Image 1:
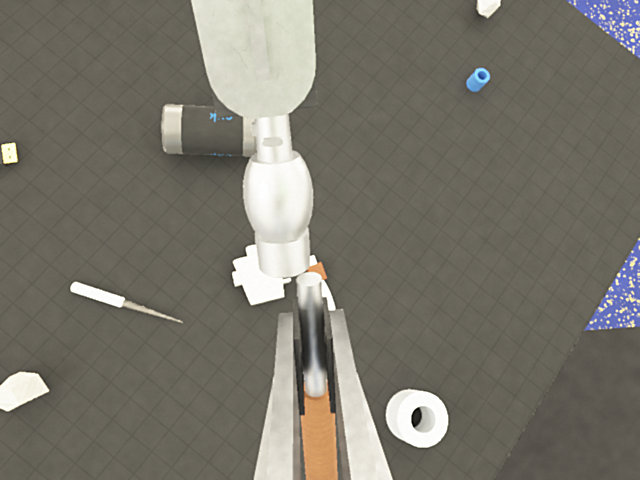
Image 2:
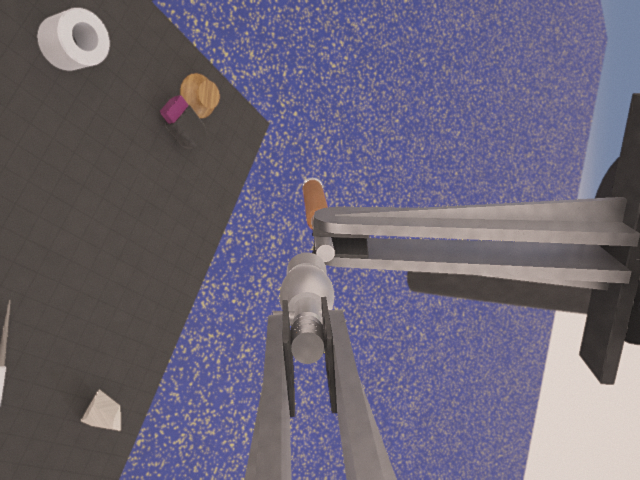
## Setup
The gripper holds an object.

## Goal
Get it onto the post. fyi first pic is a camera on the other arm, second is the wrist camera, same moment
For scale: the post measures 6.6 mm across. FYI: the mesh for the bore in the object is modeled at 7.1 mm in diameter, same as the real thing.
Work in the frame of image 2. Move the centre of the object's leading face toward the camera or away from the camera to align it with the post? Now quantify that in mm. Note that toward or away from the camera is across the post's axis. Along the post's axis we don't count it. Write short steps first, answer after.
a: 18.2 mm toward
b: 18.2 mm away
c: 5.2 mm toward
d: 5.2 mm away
Image 2: leading end at (306, 270), post at (325, 253)
Image 1: leading end at (284, 265), post at (309, 278)
Let g be the gap along the axis, d the offset away from image 2's camera, and s the offset to the right in image 2
s ≈ -7.7 mm
In image 2 it looks 4.7 mm out along the axis: 0.37 g + 0.93 d + 0.05 s = 4.7
In image 1 it looks 4.2 mm out along the axis: 0.84 g - 0.08 d - 0.54 s = 4.2
Solving: g = 0.5 mm, d = 5.2 mm
=> c

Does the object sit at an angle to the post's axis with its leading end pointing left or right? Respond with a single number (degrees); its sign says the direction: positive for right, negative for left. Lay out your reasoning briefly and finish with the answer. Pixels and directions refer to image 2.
Leading end at (306, 270)
50 mm back along its center line: (307, 343)
If it were straight, that would be at (313, 342)
The difference has a component of 6.0 px left
At about 3.68 px/mm, that's 6.0 / 3.68 = 1.6 mm
Its rear end leans asin(1.6 / 50) = 2° that way, so its leading end points right
=> 2
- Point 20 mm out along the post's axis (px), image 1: (304, 209)
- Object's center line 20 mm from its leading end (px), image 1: (278, 196)
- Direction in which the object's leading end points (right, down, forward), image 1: [0.05, 0.89, 0.45]
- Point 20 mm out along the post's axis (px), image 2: (330, 275)
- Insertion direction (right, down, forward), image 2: [-0.05, -0.34, 0.94]
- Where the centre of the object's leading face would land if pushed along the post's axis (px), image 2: (306, 269)
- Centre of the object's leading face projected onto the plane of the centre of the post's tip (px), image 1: (284, 266)

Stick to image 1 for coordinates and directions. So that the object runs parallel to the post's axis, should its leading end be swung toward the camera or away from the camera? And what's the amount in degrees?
Away, 2°

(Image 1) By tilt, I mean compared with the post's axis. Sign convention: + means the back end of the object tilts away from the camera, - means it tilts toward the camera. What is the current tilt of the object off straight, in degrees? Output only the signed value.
+2
